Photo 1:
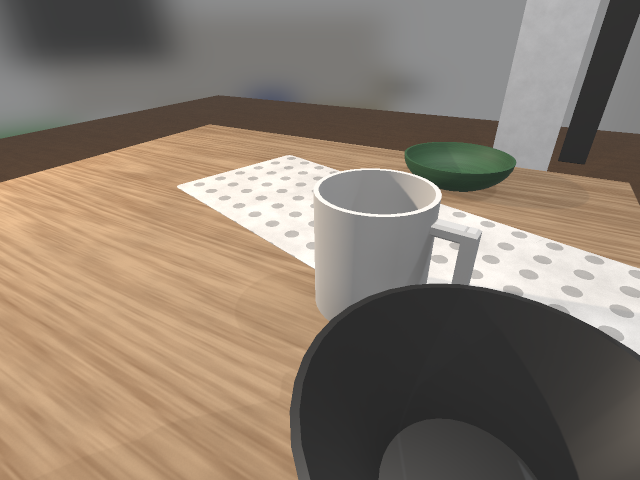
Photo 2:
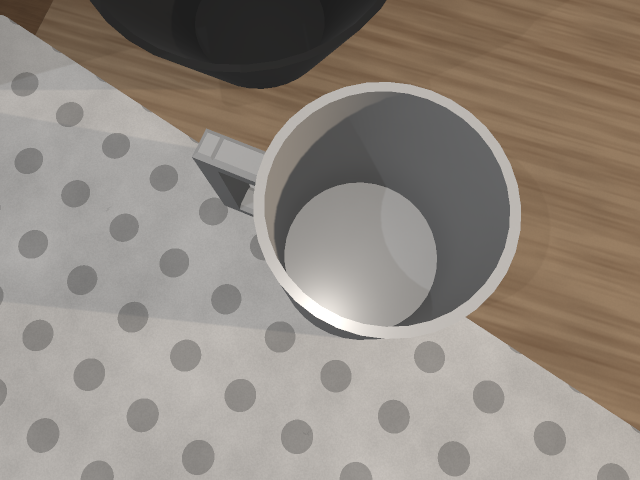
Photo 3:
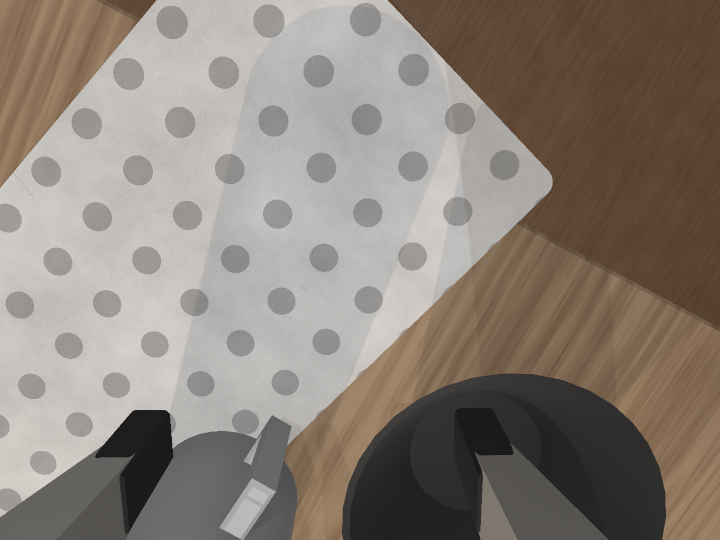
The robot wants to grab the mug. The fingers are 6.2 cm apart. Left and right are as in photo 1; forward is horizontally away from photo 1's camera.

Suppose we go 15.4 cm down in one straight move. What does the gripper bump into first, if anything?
Nothing
